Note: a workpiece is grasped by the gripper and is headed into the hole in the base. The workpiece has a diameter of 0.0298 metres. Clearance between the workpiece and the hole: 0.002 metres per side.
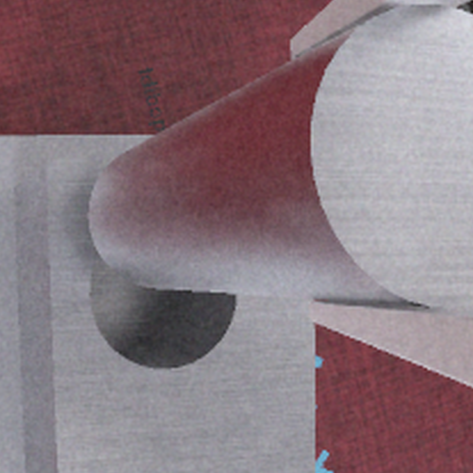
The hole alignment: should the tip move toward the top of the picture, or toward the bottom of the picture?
down
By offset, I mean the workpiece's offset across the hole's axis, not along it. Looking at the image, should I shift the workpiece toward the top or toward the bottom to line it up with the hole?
Shift it toward the bottom of the image.
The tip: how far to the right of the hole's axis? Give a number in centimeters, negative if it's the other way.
-0.50
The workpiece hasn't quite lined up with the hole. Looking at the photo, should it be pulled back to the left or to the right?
It should be pulled back to the right.
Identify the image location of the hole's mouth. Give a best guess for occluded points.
[165, 292]
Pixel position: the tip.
[160, 215]
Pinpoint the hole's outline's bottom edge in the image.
[164, 369]
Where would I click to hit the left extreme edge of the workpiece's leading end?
[88, 214]
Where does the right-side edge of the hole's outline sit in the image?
[237, 292]
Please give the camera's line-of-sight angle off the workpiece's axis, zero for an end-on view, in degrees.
16°
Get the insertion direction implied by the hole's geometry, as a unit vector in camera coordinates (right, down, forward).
[-0.21, -0.06, 0.98]
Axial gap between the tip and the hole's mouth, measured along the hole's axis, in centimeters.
1.43 cm
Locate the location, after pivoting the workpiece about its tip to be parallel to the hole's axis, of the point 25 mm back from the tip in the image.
[196, 207]
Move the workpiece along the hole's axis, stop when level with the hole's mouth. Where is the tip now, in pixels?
[143, 219]
